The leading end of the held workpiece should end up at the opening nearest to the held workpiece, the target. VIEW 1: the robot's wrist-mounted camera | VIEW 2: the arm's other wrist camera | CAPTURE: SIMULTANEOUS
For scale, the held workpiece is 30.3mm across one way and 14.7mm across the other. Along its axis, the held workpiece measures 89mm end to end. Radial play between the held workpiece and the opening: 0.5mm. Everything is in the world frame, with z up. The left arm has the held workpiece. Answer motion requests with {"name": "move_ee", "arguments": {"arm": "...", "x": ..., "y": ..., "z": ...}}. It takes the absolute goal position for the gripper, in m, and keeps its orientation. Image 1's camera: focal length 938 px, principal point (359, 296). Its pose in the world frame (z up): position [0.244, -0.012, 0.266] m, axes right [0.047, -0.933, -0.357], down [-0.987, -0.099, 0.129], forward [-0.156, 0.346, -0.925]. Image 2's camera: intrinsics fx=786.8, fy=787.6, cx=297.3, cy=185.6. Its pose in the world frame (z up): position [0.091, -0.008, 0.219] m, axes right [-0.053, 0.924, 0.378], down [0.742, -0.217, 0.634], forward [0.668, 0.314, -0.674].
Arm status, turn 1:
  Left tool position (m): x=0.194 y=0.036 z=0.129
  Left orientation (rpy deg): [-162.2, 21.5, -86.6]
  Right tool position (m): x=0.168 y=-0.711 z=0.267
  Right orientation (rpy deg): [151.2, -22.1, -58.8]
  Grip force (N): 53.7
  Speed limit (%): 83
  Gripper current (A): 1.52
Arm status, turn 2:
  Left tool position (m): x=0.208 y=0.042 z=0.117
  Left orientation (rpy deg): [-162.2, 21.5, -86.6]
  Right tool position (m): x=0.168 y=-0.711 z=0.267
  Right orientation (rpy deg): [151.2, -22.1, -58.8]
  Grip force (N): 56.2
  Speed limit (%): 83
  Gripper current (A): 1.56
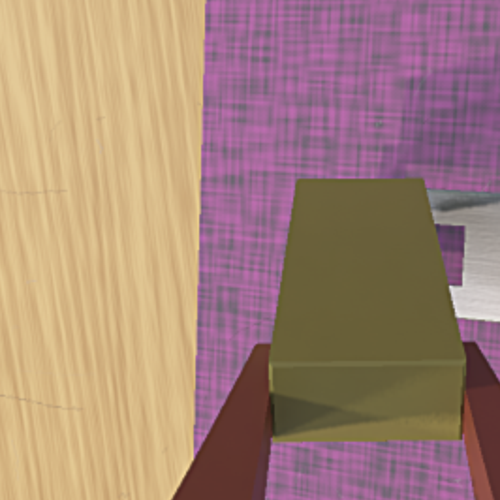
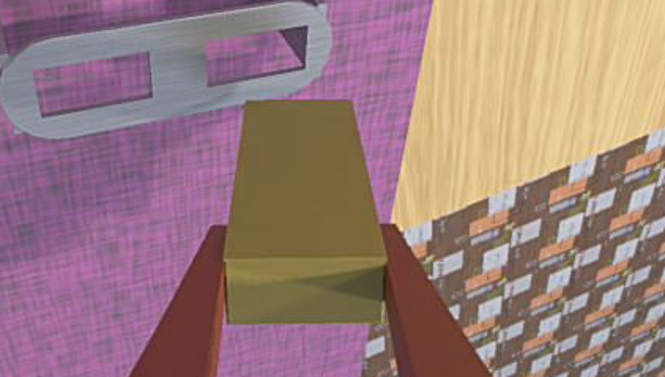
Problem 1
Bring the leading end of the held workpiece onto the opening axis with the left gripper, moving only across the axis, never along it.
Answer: {"name": "move_ee", "arguments": {"arm": "left", "x": 0.196, "y": 0.036, "z": 0.117}}
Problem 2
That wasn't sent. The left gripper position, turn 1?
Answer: x=0.194 y=0.036 z=0.129
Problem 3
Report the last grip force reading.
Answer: 56.2 N
